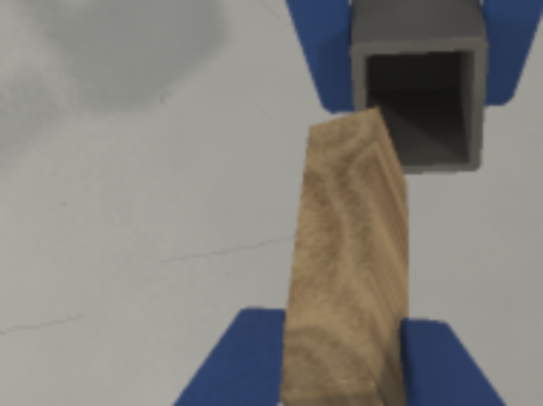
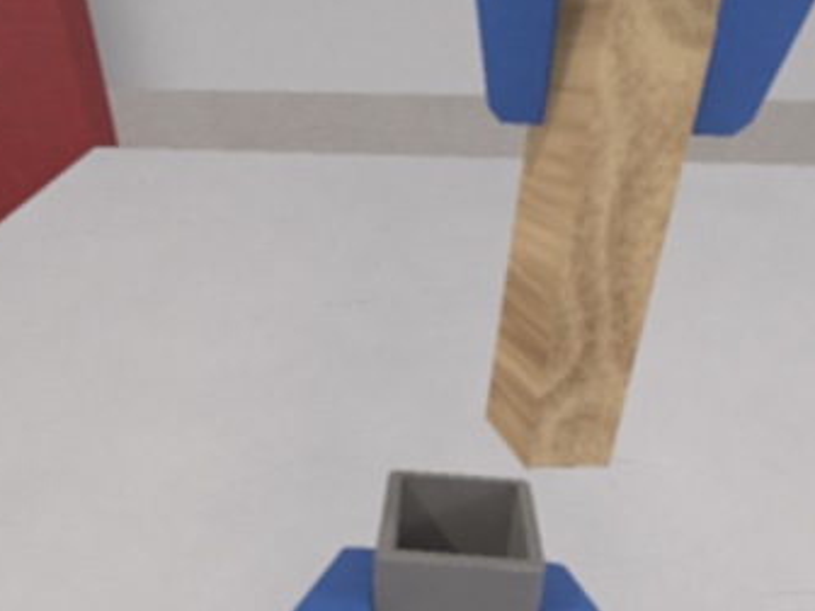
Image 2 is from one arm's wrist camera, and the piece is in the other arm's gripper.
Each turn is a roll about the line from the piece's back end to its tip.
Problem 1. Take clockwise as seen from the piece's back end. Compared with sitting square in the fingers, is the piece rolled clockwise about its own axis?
no

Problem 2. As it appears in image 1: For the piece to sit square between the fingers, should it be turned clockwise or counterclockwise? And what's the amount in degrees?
clockwise, 24.1 degrees
